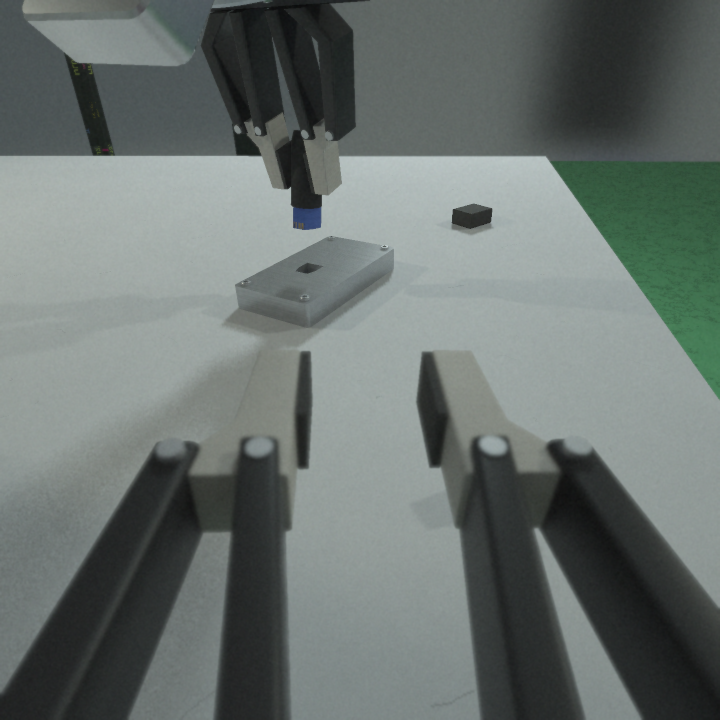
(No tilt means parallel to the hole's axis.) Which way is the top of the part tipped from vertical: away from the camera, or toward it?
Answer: away

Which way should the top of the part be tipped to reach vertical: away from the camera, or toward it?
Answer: toward

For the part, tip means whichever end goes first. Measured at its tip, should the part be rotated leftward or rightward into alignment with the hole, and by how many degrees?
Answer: Rightward, 5.7°

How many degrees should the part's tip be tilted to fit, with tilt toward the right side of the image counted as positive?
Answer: 5.7°
